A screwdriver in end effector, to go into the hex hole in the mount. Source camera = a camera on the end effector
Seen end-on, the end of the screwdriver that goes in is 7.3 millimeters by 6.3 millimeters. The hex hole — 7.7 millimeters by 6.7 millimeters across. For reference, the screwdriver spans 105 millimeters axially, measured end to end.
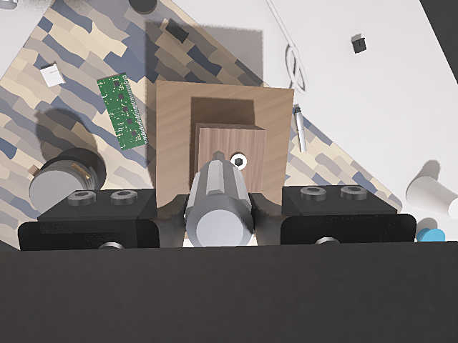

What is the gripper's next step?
Swing the screwdriver's rear end 8 degrees right, pivoting on its tip. Twist it 4 degrees clockwise, as seen from its rear end. Move the screwdriver 0.0268 m right and 0.0201 m toward the bottom of the picture. Then slide it straight in.
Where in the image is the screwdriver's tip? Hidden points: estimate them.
[218, 156]
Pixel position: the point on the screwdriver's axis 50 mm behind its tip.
[219, 178]
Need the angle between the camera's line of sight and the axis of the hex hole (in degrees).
18 degrees
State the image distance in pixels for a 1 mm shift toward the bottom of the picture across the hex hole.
1.2
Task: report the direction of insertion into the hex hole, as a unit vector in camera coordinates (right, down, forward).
[-0.17, -0.26, 0.95]
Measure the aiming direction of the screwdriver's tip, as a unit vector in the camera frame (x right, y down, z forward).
[-0.03, -0.25, 0.97]
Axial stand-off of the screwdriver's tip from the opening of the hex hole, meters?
Can't tell exactly from this far: roughly 0.0600 to 0.0870 m. A closer look would settle it.
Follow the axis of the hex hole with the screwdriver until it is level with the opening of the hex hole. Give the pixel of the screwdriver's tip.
[204, 138]
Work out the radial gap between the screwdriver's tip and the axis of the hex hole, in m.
0.0335 m
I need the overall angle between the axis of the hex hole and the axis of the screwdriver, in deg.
9 degrees
